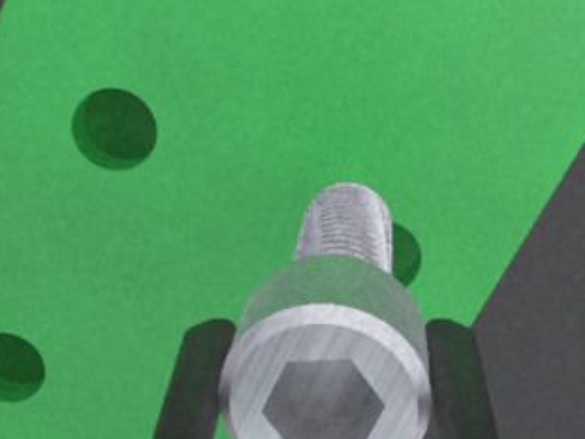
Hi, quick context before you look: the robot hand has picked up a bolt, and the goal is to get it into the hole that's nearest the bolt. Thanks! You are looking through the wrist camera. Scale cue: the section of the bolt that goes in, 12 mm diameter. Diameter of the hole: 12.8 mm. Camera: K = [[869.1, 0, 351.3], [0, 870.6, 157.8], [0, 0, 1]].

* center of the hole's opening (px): (380, 258)
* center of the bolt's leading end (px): (348, 221)
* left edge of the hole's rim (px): (339, 260)
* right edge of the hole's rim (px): (421, 257)
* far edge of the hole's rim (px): (381, 296)
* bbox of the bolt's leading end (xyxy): [306, 181, 390, 261]
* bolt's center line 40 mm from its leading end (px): (327, 375)
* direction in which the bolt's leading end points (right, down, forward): [0.04, -0.28, 0.96]
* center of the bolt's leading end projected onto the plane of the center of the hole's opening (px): (348, 187)

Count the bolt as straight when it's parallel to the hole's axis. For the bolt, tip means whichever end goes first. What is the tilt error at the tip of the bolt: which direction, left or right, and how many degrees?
Right, 2°

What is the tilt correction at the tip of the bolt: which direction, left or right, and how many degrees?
Left, 2°

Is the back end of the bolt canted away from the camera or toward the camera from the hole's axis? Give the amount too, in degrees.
0 deg

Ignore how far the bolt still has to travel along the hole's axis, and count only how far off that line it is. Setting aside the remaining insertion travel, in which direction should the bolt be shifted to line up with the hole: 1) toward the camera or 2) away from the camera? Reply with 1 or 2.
2

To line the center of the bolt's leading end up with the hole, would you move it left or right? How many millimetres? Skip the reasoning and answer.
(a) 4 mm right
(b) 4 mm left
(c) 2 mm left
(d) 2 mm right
a
